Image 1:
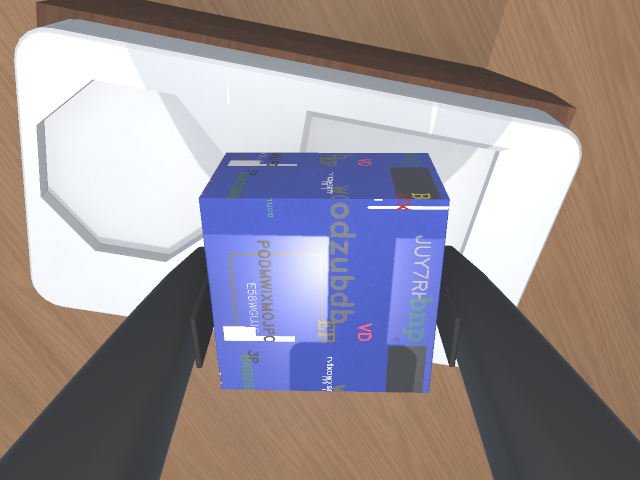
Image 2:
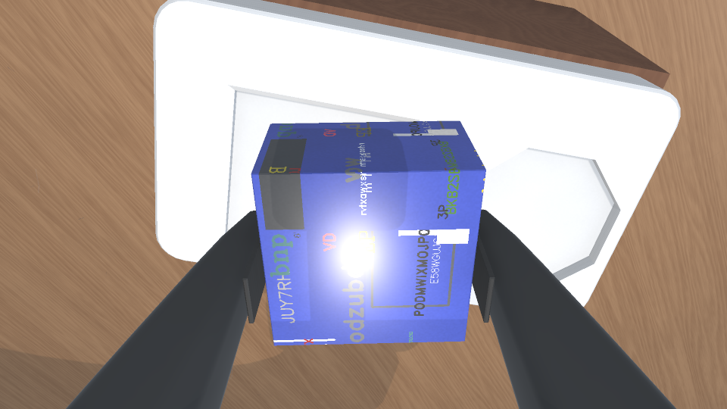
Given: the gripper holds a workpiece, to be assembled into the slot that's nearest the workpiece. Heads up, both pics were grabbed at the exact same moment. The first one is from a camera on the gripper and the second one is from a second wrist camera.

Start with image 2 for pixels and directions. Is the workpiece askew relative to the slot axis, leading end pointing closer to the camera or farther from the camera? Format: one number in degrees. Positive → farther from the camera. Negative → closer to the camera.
-1

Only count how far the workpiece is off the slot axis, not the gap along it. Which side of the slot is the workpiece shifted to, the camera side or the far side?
The camera side, 2.9 mm.

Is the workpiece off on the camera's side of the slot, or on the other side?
the camera's side

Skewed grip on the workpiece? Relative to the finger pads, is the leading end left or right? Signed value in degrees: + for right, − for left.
-2

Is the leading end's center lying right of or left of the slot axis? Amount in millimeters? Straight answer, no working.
right, 19.2 mm

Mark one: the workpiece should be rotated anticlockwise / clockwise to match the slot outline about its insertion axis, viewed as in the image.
clockwise
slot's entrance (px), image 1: [384, 222]
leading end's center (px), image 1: [326, 242]
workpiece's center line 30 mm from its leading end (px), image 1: [324, 294]
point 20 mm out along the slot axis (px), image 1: [391, 251]
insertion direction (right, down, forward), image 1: [0.01, -0.47, 0.88]
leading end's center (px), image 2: [366, 204]
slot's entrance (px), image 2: [312, 188]
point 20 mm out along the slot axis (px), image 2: [306, 215]
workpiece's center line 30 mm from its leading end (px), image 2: [368, 256]
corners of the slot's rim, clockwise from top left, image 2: [233, 91], [412, 124], [377, 268], [223, 244]
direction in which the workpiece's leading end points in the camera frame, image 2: [-0.02, -0.50, 0.87]
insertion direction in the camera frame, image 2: [0.00, -0.48, 0.88]
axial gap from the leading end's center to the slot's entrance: 13.0 mm
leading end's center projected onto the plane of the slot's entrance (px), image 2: [366, 186]
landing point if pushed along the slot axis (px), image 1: [326, 223]

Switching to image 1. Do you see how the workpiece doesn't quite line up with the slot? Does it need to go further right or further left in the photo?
It needs to go further right.
